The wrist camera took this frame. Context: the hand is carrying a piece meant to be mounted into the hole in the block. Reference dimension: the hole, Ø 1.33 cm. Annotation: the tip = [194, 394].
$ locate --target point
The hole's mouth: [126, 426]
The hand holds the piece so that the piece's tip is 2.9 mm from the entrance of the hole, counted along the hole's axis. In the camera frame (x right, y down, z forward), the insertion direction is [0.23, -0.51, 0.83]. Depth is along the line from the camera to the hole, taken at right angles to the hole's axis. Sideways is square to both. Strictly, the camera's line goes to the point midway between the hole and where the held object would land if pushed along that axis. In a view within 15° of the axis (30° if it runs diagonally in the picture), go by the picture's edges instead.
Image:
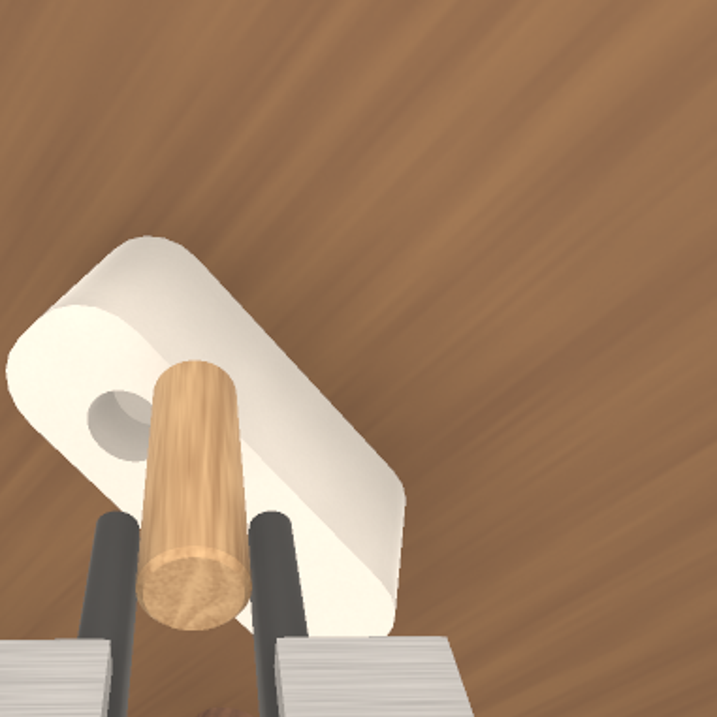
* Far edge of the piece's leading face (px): [178, 421]
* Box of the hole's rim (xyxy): [87, 390, 165, 461]
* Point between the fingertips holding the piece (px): [194, 535]
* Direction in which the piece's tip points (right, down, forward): [-0.04, -0.54, 0.84]
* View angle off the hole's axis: 38°
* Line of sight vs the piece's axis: 31°
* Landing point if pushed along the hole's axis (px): [200, 384]
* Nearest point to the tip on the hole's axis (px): [119, 436]
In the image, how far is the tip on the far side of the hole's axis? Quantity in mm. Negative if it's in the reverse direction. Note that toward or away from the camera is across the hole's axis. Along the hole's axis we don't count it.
-14
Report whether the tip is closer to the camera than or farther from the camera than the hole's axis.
Closer
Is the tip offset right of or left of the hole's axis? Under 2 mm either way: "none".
Right
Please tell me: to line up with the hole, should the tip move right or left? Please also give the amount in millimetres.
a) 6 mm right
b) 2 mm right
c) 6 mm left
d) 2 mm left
c
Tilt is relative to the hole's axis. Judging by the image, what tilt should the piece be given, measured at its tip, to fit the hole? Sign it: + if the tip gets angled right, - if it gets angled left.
14°
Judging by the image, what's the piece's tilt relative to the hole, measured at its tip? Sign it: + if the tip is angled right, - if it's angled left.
-14°
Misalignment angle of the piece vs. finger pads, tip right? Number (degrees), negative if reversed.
0
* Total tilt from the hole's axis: 16°
